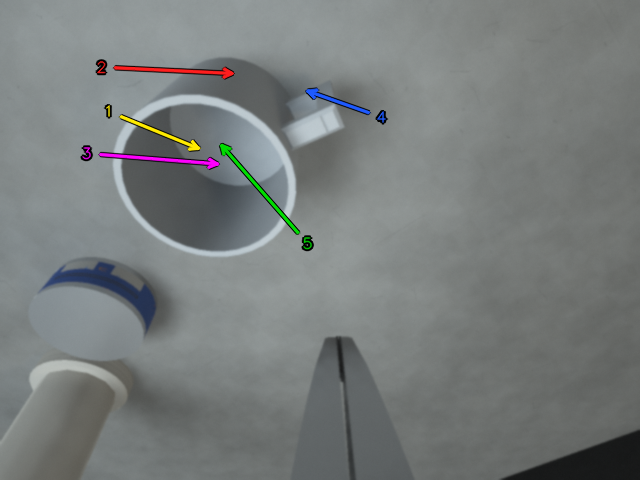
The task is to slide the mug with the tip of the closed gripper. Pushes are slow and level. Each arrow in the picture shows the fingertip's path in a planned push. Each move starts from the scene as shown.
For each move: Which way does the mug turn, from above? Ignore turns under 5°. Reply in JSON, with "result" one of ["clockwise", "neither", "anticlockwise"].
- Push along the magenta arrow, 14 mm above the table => {"result": "anticlockwise"}
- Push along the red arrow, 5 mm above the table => {"result": "clockwise"}
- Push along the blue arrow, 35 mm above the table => {"result": "anticlockwise"}
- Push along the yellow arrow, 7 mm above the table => {"result": "anticlockwise"}
